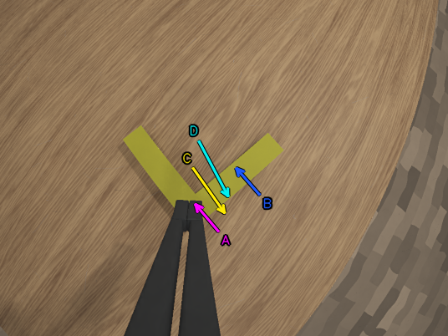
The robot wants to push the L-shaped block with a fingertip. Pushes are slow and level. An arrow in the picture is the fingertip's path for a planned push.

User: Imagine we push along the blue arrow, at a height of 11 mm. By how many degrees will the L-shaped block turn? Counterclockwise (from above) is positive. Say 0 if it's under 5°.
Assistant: 13
